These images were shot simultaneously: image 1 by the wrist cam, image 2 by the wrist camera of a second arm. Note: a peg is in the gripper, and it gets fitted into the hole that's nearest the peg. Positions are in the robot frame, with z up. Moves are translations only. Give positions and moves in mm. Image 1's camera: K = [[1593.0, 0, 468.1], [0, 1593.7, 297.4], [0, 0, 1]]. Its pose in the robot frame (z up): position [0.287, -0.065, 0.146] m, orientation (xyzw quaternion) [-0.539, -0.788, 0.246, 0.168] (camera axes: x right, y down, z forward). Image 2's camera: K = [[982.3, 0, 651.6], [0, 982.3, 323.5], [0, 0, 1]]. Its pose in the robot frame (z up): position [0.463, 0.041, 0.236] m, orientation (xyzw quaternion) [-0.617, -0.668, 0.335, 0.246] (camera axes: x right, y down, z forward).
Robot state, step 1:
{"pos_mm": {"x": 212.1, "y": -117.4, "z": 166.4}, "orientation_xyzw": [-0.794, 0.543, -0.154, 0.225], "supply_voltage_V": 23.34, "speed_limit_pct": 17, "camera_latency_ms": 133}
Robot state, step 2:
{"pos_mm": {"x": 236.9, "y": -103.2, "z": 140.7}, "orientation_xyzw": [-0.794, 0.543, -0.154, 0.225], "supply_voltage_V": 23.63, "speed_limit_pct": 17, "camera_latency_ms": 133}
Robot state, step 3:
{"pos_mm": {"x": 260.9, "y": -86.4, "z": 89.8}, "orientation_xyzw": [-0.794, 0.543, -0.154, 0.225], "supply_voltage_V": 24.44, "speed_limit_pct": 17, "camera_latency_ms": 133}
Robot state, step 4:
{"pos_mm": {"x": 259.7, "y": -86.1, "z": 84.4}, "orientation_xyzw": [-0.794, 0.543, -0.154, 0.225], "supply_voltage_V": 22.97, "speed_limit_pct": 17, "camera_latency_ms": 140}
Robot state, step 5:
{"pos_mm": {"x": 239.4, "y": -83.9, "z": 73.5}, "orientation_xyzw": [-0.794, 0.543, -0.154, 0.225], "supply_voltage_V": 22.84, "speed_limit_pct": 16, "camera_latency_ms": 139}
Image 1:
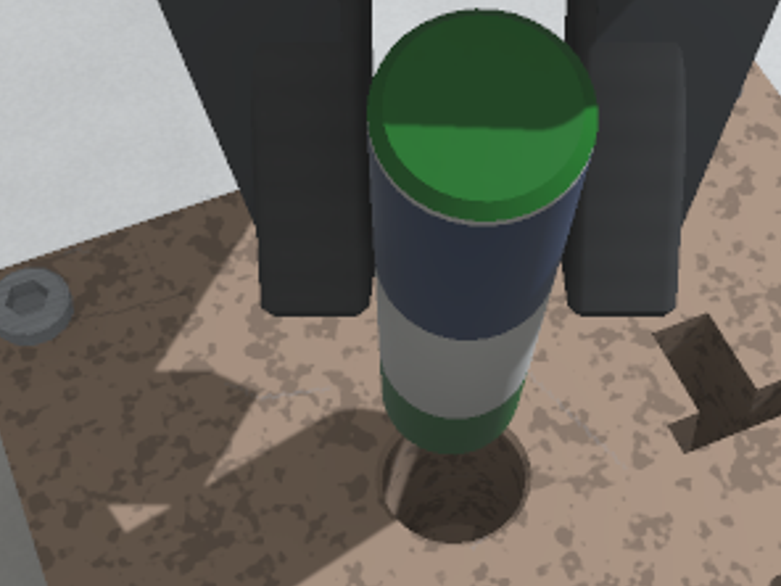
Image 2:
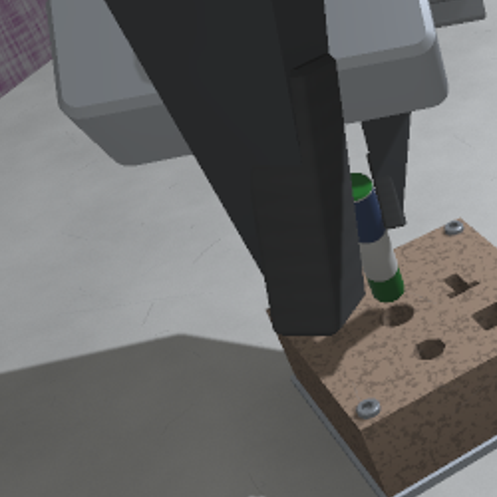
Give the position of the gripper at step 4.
{"x": 259.7, "y": -86.1, "z": 84.4}

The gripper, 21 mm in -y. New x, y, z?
{"x": 239.4, "y": -104.9, "z": 73.5}

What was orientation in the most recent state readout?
[-0.794, 0.543, -0.154, 0.225]

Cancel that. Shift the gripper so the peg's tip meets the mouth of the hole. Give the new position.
{"x": 242.4, "y": -82.5, "z": 65.8}
